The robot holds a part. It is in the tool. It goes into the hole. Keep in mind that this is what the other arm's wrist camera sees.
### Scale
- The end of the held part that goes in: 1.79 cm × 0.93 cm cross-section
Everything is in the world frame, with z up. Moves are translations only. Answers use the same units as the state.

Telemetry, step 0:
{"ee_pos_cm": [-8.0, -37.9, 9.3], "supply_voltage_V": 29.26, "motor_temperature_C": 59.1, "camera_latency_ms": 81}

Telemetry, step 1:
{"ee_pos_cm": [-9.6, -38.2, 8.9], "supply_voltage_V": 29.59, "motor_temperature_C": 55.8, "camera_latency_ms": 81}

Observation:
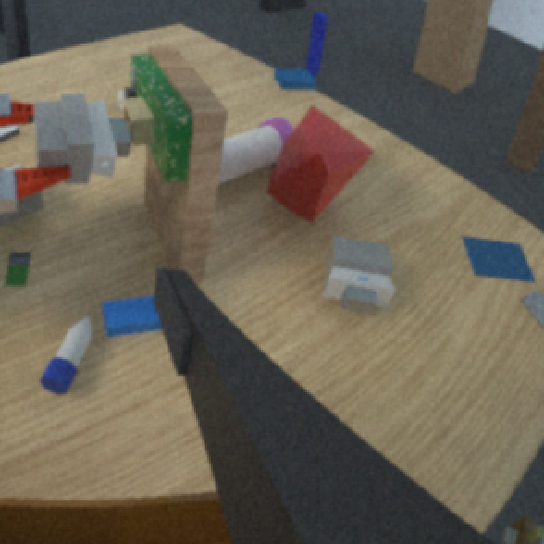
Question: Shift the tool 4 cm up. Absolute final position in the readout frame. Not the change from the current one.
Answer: [-9.6, -38.2, 12.9]

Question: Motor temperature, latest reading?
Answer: 55.8 C
